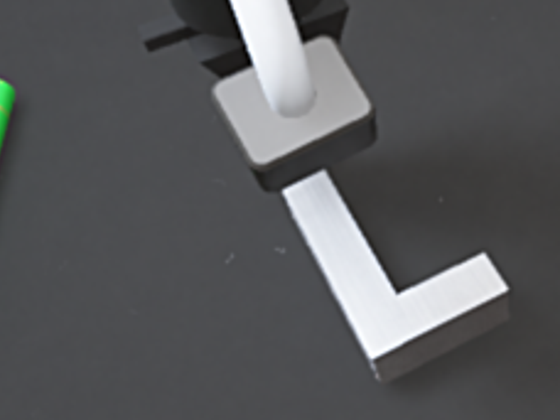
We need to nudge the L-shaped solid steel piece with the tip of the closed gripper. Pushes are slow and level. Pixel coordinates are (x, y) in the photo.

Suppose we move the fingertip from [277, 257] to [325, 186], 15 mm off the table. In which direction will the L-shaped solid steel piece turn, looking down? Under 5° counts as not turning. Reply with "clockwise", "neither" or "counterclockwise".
clockwise
